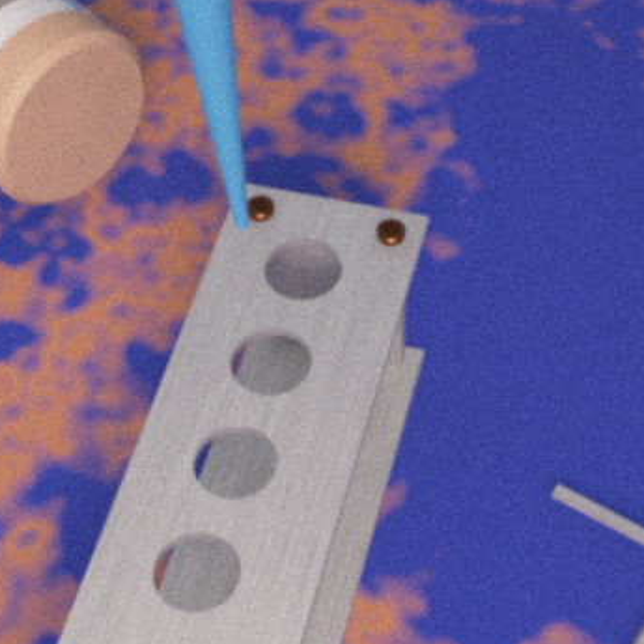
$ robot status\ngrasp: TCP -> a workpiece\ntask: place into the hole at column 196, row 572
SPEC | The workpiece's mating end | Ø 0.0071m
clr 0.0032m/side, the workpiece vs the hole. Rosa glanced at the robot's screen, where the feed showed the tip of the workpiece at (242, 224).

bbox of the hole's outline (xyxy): [152, 532, 240, 612]
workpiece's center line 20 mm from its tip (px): (214, 66)
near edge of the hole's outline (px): (203, 611)
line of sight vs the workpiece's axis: 49 degrees
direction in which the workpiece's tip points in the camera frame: [0.10, 0.65, 0.75]
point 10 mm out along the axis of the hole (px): (189, 541)
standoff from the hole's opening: 78.5 mm
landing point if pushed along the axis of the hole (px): (287, 558)
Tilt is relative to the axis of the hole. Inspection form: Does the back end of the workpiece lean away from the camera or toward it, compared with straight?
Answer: The back end leans 9° away from the camera.
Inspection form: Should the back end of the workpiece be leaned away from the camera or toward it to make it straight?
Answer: The back end should be leaned 9° toward the camera.
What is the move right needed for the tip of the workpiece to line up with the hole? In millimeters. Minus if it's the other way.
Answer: -13.9
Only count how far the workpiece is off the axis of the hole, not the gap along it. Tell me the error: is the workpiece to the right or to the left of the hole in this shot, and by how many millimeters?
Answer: To the right, 13.9 millimeters
